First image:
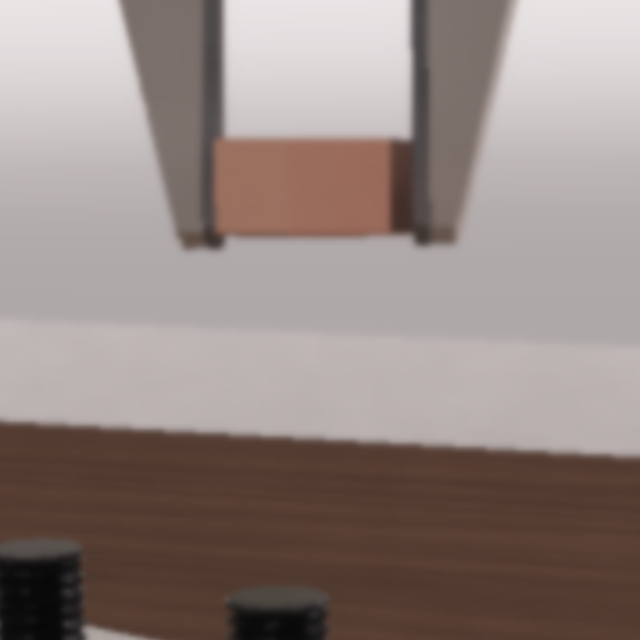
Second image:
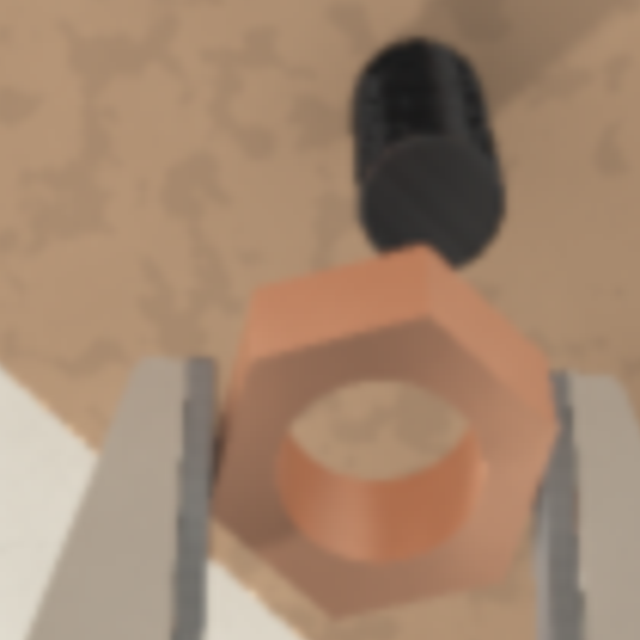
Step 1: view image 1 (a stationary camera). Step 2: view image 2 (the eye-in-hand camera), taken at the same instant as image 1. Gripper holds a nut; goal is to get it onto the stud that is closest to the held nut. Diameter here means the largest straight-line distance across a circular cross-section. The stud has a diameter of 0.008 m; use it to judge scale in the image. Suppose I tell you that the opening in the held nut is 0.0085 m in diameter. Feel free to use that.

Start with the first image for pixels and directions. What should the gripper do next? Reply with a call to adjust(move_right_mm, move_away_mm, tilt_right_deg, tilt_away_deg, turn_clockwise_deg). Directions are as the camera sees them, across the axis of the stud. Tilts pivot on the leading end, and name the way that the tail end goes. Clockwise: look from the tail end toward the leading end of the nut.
adjust(-3.5, 0.4, -1, -6, 0)
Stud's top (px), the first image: x=277, y=596
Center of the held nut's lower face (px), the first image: x=315, y=236
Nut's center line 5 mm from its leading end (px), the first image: x=315, y=165
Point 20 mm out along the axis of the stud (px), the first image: x=269, y=327
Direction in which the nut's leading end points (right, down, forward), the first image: [0.00, 0.97, 0.22]
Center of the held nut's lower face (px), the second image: x=377, y=394
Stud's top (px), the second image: x=431, y=207
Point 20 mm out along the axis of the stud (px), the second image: x=451, y=347
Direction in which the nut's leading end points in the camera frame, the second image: [0.06, -0.52, 0.85]
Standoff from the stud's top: 26 mm
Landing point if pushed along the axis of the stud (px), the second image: x=364, y=201
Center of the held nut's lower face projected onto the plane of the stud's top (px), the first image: x=324, y=596
